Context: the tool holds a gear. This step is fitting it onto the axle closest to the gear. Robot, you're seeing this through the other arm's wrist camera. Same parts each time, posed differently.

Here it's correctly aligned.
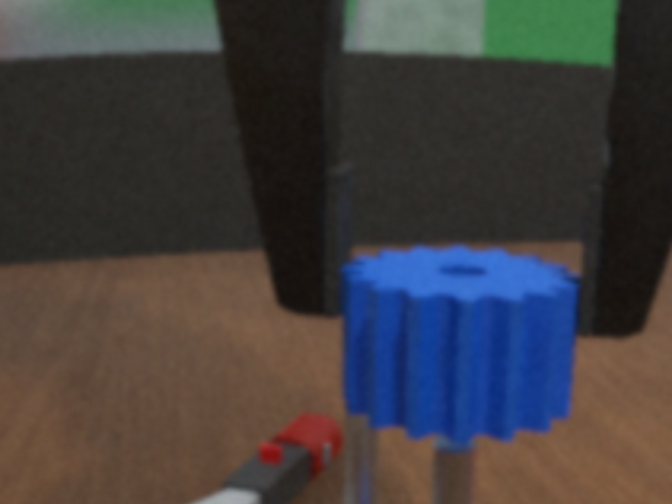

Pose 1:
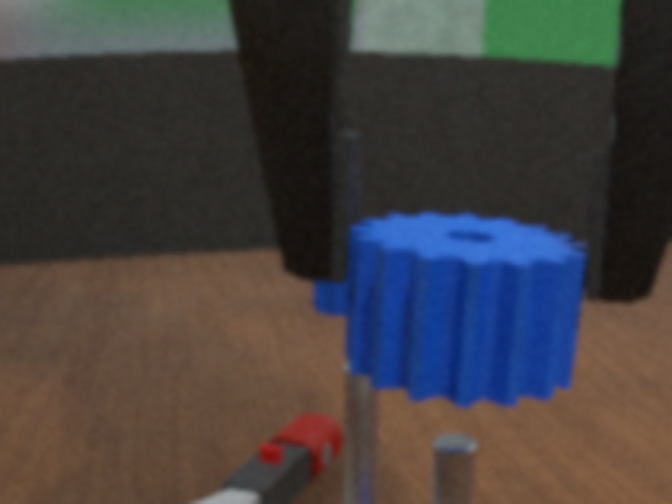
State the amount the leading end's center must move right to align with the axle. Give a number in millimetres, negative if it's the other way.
-0.2

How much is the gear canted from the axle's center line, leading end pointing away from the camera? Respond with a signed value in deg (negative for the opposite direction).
0.9

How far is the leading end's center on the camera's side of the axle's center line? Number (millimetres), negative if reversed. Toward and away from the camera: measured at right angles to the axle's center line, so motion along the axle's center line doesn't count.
-1.7
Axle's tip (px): (455,441)
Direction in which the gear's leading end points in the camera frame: [-0.10, 0.93, 0.35]

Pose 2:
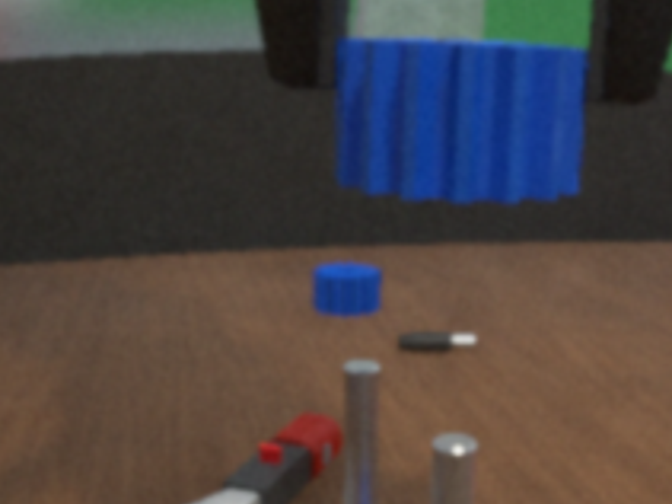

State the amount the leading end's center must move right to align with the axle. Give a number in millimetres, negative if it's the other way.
1.3

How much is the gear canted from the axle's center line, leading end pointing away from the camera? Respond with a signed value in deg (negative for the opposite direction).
2.3

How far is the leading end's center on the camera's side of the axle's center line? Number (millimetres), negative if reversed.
-0.3
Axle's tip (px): (455,441)
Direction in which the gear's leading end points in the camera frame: [-0.06, 0.92, 0.38]

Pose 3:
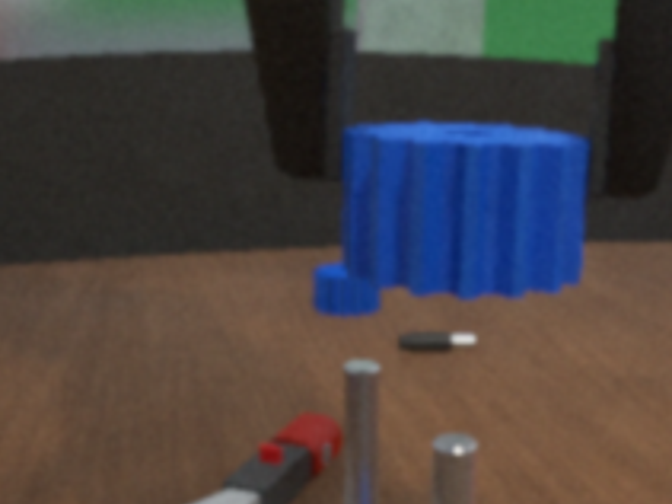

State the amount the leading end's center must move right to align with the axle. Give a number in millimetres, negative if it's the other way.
0.0

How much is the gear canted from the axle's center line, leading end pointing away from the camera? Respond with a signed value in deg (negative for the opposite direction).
0.6

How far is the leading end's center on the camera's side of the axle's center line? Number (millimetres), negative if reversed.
0.0
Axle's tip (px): (455,441)
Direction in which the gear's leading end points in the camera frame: [-0.06, 0.93, 0.35]

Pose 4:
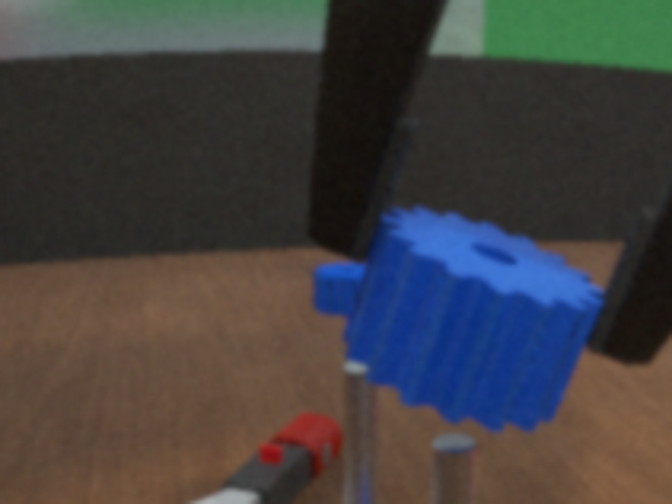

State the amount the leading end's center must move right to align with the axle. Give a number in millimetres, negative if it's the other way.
1.2

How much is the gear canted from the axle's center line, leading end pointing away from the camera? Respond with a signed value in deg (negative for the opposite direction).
4.2

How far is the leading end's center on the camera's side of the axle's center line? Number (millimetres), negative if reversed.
-2.6
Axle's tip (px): (455,441)
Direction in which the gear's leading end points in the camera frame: [-0.36, 0.86, 0.37]

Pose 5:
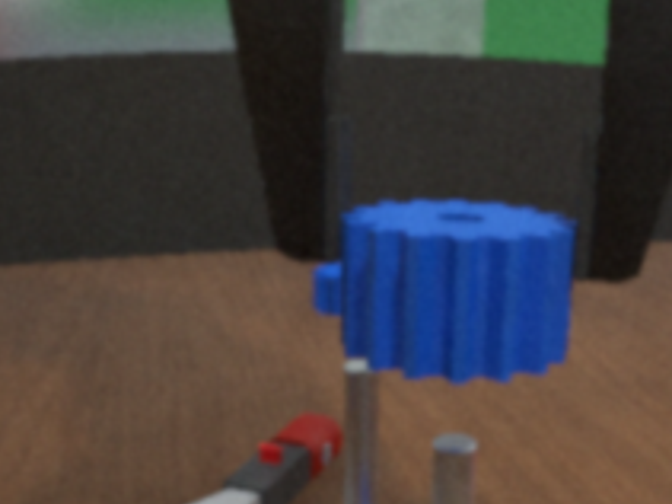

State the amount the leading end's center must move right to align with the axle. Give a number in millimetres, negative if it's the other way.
0.7

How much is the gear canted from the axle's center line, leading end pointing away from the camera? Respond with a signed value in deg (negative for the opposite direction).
0.0

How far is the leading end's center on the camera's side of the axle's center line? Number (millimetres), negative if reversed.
-3.8
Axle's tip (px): (455,441)
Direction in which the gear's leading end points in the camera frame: [-0.06, 0.94, 0.34]

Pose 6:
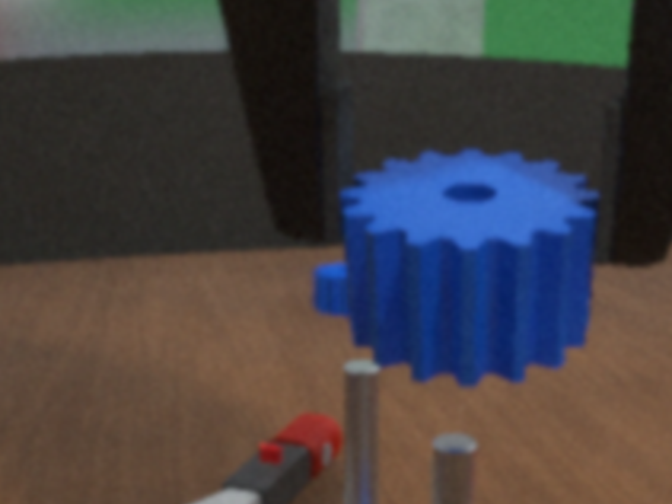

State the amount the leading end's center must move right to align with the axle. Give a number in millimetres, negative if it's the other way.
-1.3

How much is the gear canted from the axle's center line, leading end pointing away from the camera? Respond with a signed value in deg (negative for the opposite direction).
14.5

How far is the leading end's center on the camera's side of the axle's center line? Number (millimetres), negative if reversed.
2.8
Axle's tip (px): (455,441)
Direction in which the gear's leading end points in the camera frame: [-0.04, 0.82, 0.57]

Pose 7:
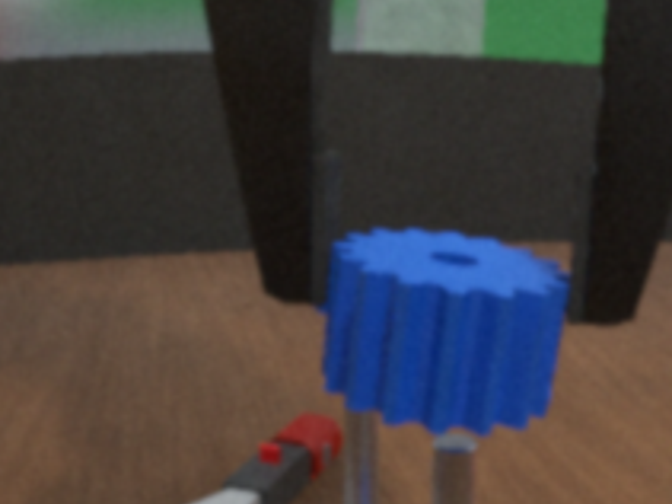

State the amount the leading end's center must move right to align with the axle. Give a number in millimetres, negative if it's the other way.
3.2

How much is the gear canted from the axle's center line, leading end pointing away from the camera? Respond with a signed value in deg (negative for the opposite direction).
2.1

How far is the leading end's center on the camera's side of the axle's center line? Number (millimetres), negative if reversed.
0.3
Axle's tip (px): (455,441)
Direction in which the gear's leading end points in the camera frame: [-0.16, 0.92, 0.36]
